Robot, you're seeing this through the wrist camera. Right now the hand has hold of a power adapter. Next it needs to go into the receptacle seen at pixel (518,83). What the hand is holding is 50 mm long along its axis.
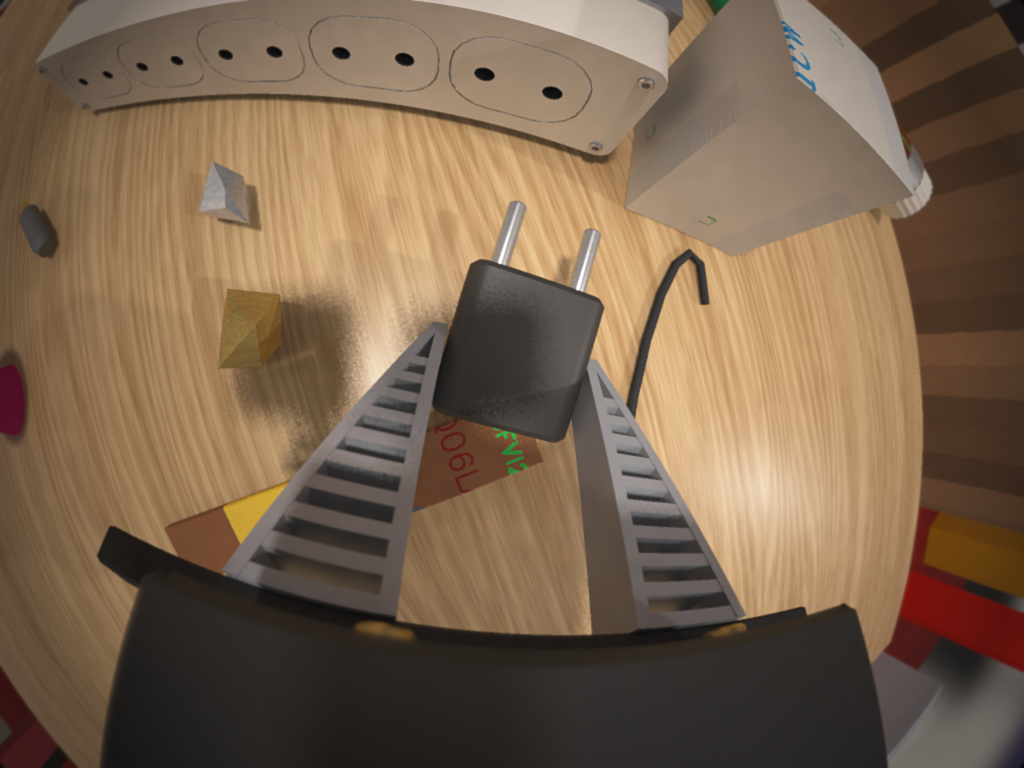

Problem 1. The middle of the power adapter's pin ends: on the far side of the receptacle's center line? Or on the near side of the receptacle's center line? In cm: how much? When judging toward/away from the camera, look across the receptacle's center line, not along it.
0.14 cm to the far side

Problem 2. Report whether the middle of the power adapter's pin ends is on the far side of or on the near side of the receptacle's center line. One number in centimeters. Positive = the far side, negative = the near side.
+0.14
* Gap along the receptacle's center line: 3.85 cm
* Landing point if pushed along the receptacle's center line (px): (580, 101)

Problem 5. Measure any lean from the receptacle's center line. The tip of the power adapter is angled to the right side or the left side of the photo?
It is angled to the right side.
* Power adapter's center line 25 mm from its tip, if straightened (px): (535, 317)
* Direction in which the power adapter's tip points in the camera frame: [0.29, -0.96, -0.08]

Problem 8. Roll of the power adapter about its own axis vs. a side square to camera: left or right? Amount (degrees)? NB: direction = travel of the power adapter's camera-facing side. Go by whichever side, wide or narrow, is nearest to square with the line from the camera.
10.6° right
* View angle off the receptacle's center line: 46.8°
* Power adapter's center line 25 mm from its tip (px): (526, 316)

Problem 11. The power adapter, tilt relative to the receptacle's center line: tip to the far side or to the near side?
Near side

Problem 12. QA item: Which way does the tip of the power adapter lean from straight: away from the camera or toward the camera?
The tip leans 5.5° toward the camera.

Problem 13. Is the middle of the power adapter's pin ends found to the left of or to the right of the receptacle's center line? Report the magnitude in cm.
1.74 cm right

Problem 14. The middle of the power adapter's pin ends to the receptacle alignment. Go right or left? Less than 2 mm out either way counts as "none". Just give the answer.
Left
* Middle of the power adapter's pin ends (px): (556, 217)
